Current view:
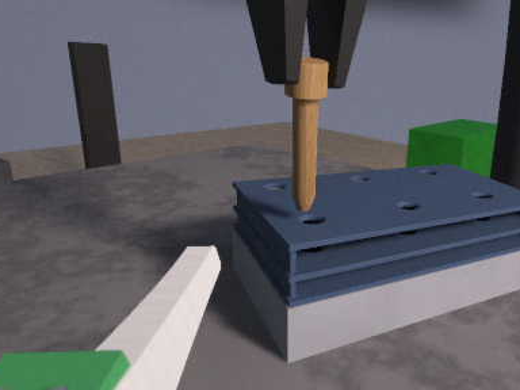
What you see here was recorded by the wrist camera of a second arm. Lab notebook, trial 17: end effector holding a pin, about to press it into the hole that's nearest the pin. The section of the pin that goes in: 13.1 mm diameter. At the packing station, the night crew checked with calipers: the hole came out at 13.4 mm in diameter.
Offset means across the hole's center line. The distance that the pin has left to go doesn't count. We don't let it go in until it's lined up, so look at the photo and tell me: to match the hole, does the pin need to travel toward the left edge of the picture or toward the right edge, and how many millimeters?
Toward the right edge, 5 mm
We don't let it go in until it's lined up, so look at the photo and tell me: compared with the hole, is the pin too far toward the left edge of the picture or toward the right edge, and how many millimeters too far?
Toward the left edge, 5 mm
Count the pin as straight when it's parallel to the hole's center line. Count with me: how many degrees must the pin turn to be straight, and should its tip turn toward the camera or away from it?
8 degrees, toward the camera.
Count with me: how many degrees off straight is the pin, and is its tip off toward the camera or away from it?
8 degrees, away from the camera.
